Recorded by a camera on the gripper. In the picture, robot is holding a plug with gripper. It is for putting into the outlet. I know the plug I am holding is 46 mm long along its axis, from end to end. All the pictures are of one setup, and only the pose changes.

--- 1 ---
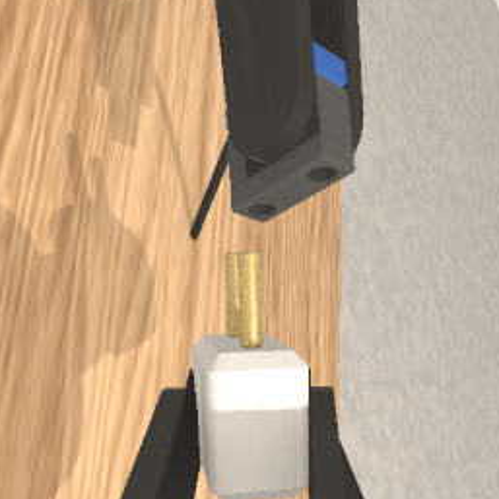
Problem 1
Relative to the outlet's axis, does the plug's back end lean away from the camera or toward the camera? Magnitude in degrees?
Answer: away, 23°
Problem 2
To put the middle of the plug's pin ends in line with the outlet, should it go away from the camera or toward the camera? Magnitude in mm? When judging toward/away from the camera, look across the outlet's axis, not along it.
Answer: away, 11.8 mm
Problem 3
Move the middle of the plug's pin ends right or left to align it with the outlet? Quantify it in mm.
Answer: right, 11.0 mm

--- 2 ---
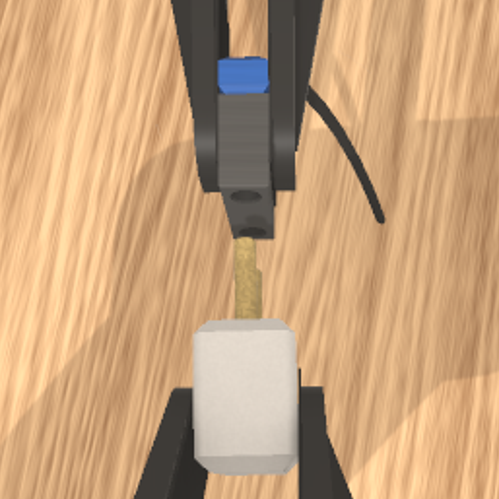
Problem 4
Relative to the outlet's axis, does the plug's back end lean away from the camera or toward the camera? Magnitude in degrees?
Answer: 0°
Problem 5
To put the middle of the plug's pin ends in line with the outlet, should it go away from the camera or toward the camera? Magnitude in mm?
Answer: toward, 0.4 mm
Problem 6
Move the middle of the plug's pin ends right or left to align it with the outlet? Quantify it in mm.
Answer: right, 0.3 mm

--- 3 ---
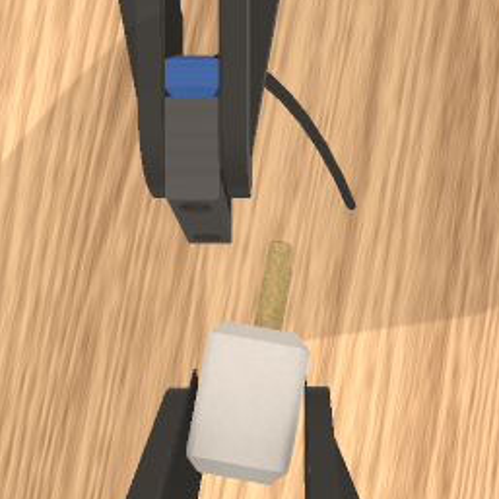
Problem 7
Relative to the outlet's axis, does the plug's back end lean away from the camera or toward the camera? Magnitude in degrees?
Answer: away, 1°
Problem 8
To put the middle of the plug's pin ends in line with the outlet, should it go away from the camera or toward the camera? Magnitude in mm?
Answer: toward, 2.6 mm
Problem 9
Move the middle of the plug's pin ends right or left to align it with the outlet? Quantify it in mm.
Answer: left, 16.4 mm

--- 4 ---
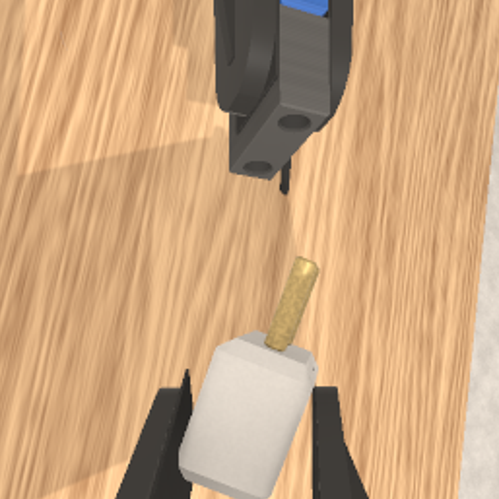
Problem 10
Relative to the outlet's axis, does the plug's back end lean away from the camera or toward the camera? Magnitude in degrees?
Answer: away, 17°
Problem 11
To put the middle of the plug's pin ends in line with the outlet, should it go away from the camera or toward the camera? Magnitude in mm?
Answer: toward, 2.9 mm
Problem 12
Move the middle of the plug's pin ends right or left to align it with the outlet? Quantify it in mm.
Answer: left, 6.6 mm

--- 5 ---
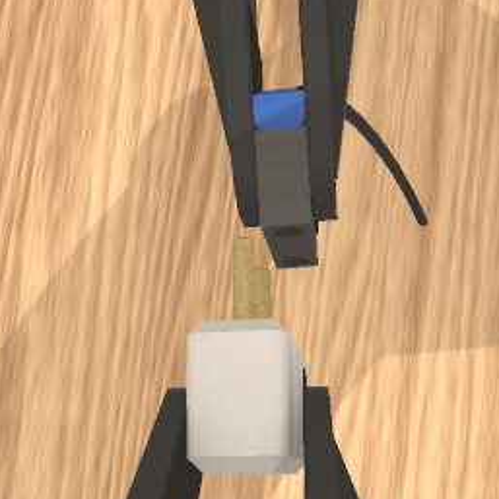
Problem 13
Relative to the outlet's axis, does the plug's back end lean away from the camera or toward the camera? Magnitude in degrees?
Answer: toward, 2°
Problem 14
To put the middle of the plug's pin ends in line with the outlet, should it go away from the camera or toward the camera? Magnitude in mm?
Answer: toward, 1.7 mm
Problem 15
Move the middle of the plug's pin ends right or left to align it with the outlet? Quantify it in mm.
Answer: right, 8.3 mm

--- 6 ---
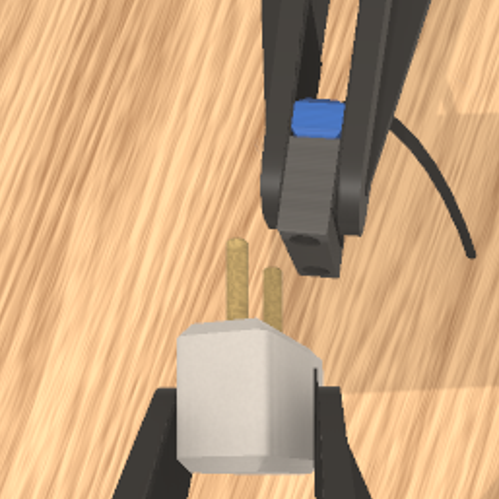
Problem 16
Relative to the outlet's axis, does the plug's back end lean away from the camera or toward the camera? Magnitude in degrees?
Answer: toward, 2°
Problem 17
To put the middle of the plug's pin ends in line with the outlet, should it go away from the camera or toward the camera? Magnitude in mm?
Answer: toward, 1.6 mm
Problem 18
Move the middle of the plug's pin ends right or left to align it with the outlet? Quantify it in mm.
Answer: right, 11.5 mm

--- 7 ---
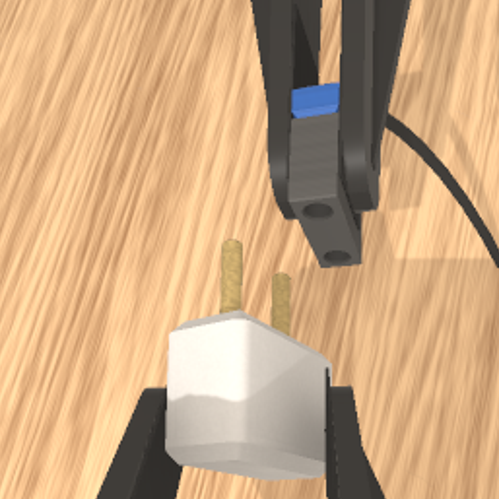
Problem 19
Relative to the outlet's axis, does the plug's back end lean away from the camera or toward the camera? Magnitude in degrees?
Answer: away, 3°
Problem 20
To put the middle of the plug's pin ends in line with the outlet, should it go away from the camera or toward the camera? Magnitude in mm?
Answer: toward, 4.2 mm
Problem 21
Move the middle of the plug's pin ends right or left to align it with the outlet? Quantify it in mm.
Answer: right, 14.8 mm

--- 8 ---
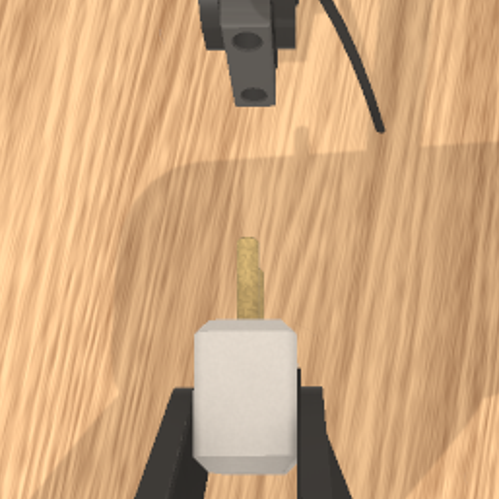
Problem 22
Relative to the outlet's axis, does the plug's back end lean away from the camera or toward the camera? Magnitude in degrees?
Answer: 0°
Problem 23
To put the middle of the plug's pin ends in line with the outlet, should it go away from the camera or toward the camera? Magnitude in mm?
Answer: 0.0 mm
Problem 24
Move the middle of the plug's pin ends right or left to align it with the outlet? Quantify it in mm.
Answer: 0.0 mm
